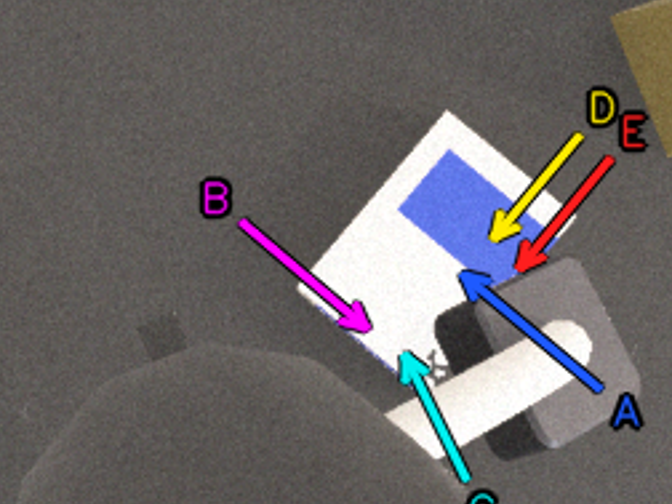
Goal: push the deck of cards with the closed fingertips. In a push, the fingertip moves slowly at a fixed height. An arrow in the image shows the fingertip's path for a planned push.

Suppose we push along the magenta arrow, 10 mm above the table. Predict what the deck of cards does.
It slides, and turns counterclockwise by about 30° (seen from above).
